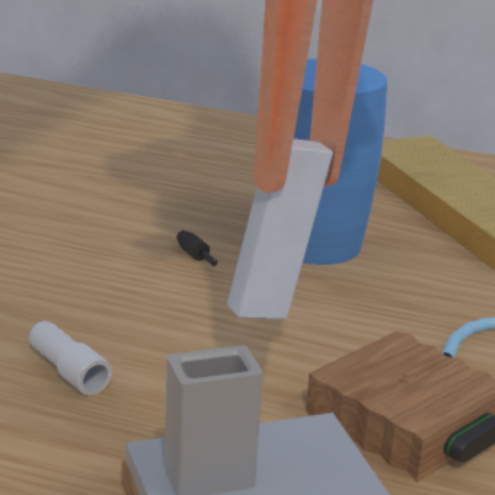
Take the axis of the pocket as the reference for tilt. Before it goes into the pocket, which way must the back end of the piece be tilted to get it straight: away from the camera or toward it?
The back end must be tilted 7° toward the camera.
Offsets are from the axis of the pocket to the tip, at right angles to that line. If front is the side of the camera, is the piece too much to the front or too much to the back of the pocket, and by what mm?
Too much to the back, 26 mm.
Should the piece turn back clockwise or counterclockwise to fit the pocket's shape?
clockwise
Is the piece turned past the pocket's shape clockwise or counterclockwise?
counterclockwise
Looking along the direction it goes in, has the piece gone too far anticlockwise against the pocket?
Yes
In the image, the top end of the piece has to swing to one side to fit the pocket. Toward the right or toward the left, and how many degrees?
Toward the left, 11°
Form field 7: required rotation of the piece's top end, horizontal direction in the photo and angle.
Left, 11°
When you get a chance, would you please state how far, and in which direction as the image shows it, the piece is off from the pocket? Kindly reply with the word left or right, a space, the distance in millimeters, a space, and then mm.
right 13 mm
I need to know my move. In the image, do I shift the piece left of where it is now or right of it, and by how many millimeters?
Left of it, 13 mm
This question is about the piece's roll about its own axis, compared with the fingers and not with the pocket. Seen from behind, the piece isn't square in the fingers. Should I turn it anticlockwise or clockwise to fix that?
anticlockwise
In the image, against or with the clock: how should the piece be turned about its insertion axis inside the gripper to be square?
against the clock
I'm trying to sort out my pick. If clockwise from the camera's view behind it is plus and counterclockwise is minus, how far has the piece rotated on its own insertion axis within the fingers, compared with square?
17°
